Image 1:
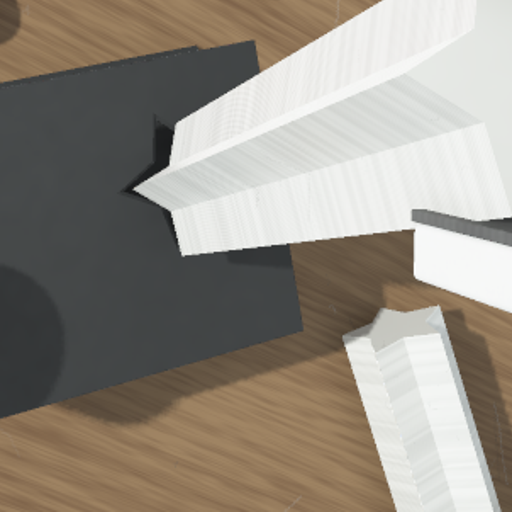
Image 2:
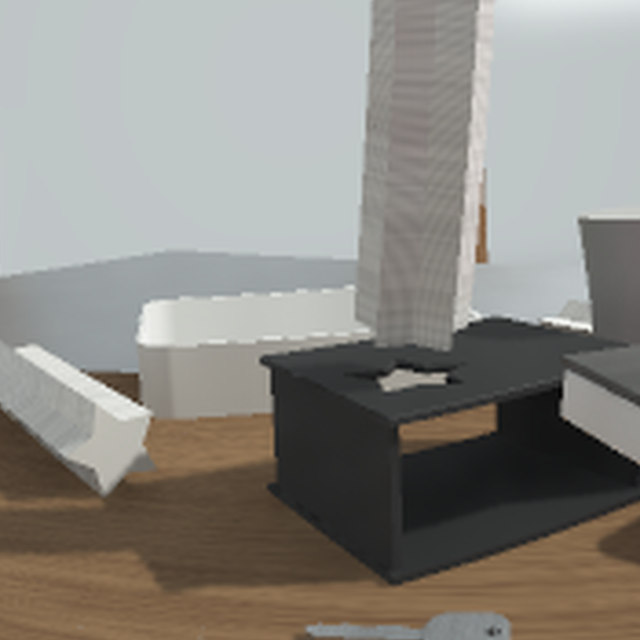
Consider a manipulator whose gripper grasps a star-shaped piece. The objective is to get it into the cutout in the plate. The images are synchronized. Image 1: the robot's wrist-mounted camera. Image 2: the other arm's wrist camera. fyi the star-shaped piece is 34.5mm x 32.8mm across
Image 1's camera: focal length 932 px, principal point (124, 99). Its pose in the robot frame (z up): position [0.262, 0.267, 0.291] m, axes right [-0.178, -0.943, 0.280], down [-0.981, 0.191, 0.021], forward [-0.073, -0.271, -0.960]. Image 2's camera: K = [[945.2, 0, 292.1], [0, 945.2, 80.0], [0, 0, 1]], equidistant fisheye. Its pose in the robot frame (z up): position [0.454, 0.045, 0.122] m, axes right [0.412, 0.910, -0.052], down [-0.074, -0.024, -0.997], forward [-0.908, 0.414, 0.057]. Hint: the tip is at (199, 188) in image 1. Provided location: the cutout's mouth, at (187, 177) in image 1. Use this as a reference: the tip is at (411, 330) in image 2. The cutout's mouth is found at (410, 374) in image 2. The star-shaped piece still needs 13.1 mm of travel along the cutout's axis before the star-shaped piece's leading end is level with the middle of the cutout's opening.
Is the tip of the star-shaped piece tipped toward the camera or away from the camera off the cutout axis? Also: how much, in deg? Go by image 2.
Away, 11°

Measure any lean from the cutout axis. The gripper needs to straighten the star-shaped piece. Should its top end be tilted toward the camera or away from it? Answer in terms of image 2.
away

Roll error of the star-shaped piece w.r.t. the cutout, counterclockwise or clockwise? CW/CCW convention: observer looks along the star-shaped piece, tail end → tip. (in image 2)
Clockwise

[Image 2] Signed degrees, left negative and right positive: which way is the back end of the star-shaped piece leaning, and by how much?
+7°

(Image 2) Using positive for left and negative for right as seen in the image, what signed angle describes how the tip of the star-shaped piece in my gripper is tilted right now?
7°

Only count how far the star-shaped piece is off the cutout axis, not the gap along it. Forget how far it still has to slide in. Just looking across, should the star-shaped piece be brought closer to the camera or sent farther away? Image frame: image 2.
closer

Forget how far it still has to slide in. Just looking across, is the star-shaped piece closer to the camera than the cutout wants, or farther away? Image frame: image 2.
farther away

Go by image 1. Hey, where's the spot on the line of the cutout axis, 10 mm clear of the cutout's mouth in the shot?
(200, 181)

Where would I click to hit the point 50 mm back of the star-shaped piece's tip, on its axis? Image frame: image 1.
(272, 164)

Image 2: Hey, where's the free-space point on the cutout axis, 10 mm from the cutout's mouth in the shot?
(409, 341)

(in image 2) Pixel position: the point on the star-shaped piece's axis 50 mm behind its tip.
(424, 165)

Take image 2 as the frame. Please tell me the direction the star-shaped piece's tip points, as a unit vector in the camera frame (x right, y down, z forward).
[-0.04, 0.99, 0.14]

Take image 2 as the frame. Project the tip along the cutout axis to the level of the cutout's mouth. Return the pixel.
(413, 372)

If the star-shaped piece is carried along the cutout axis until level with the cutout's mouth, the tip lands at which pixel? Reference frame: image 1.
(182, 183)
